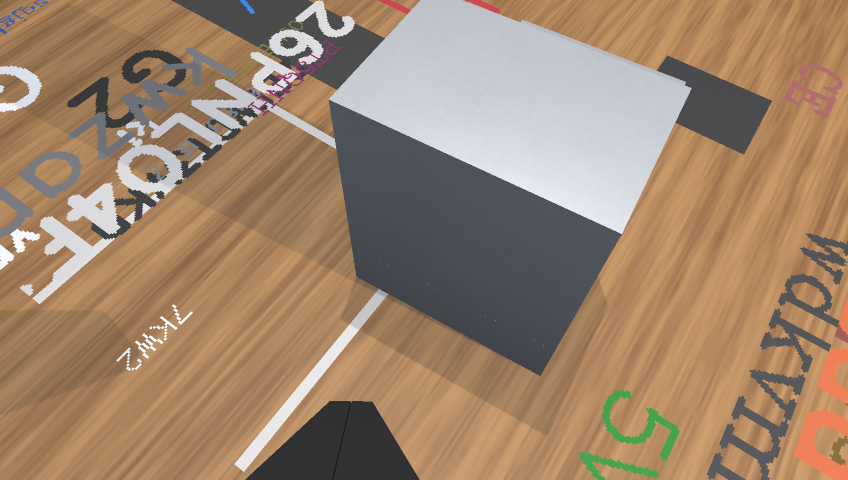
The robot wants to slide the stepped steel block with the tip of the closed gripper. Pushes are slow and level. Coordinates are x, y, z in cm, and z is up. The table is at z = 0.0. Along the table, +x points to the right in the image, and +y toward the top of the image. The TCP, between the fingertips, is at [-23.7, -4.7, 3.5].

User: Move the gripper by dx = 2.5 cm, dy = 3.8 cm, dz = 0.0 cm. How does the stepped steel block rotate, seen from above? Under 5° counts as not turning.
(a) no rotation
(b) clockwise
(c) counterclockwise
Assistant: a

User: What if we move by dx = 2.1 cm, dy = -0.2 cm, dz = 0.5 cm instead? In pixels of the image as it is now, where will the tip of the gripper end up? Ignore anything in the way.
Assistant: [476, 430]

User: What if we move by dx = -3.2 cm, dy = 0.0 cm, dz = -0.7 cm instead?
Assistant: [175, 431]

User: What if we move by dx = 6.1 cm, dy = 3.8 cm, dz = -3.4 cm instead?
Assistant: [609, 307]
